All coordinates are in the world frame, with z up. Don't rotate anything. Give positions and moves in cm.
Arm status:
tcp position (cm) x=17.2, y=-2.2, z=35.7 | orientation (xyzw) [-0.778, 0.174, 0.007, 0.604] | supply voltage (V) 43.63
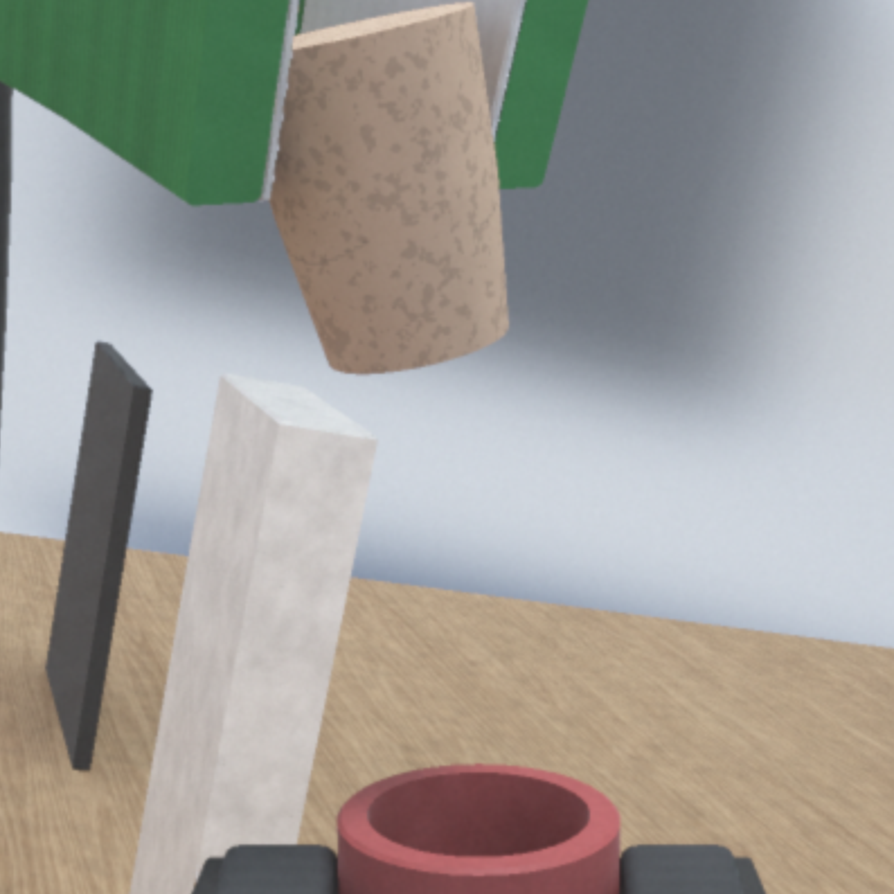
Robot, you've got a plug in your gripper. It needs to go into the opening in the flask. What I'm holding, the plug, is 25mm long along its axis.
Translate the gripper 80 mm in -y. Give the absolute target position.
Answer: x=17.2, y=-10.2, z=35.7
